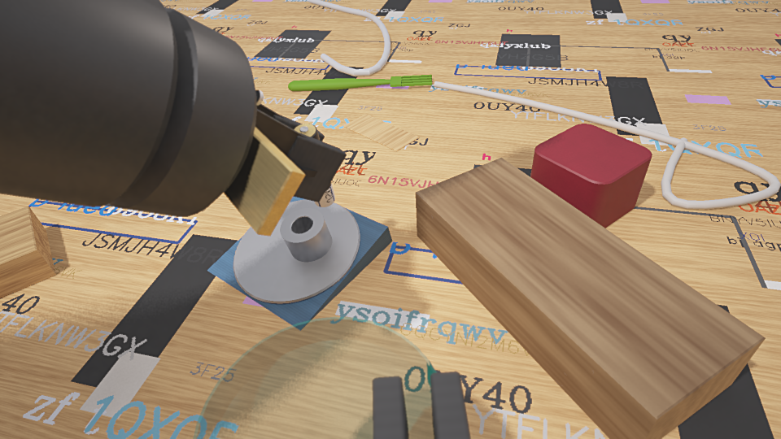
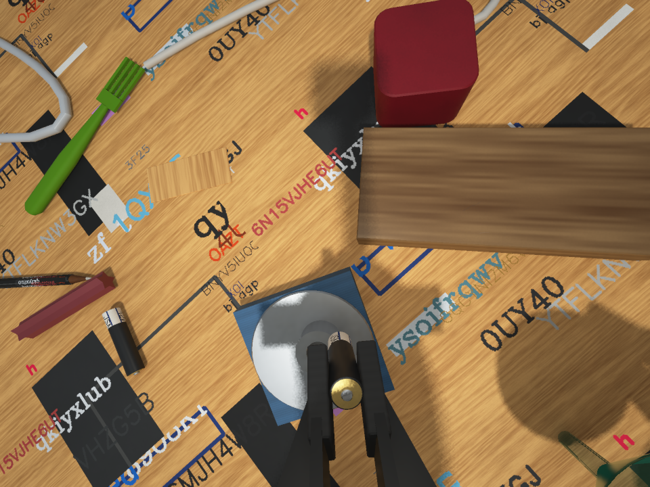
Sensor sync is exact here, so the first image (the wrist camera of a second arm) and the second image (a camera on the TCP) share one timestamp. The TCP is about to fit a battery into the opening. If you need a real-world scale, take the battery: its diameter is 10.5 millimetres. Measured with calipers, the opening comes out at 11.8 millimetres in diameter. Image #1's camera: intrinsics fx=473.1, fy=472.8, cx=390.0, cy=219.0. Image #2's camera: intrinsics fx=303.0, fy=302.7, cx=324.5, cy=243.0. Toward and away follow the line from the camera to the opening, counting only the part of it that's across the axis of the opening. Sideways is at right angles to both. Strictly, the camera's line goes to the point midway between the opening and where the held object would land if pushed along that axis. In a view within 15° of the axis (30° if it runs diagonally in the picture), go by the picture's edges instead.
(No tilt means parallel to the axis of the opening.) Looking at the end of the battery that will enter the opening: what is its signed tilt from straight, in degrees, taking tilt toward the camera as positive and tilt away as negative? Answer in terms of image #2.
-3°

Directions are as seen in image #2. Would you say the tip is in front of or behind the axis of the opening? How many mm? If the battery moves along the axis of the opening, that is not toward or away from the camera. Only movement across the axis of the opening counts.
15.7 mm in front

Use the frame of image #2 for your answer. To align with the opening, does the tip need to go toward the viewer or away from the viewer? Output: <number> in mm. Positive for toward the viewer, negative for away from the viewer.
-15.7
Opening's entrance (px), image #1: [301, 224]
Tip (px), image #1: [324, 199]
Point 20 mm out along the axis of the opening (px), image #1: [289, 198]
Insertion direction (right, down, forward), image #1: [0.17, 0.65, 0.74]
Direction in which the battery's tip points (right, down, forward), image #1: [0.09, 0.62, 0.78]
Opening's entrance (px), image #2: [318, 353]
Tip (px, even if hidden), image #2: [339, 342]
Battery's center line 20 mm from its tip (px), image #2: [342, 361]
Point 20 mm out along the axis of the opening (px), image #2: [313, 372]
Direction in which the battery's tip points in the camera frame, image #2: [0.00, -0.03, 1.00]
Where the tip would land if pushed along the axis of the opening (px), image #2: [340, 328]
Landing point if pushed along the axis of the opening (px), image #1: [334, 224]

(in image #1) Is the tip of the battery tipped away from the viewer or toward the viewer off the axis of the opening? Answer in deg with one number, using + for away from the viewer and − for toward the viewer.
5

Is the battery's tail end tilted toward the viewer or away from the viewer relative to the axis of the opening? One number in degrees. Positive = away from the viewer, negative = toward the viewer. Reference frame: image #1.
-5
